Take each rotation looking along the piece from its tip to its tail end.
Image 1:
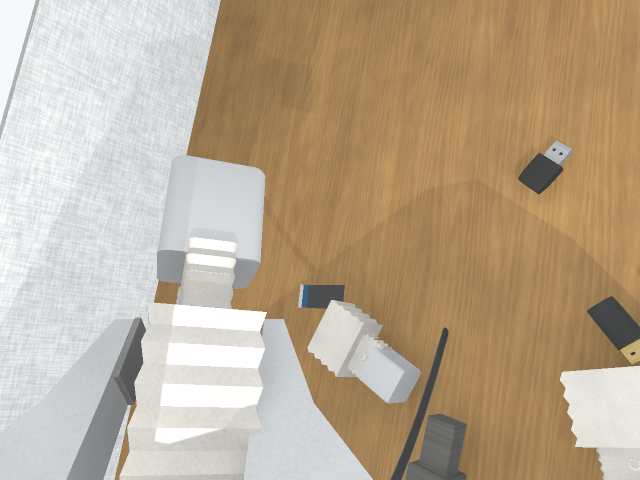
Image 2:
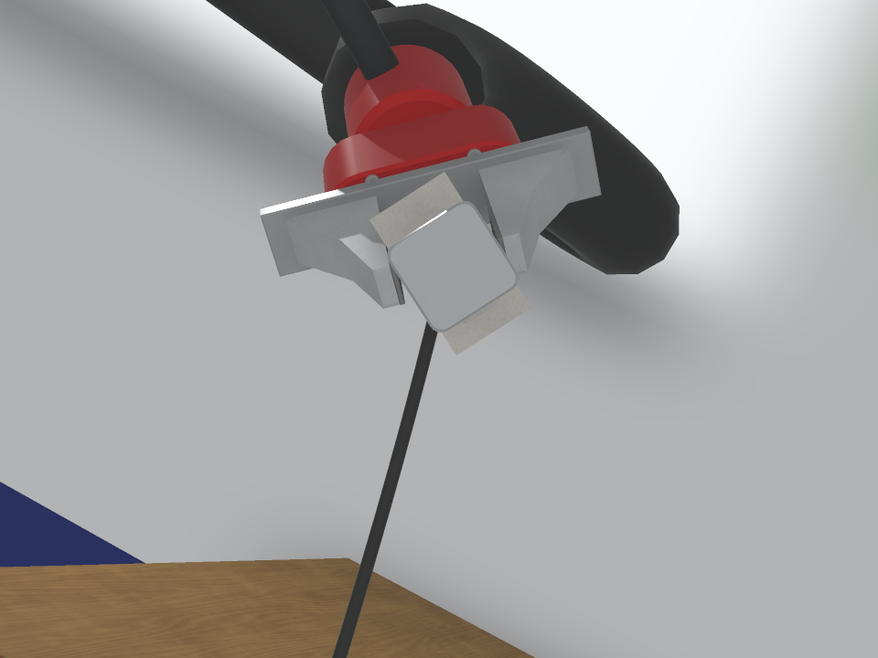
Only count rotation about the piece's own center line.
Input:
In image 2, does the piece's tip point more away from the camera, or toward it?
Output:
toward
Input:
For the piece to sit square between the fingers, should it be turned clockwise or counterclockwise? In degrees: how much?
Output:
18.4 degrees clockwise
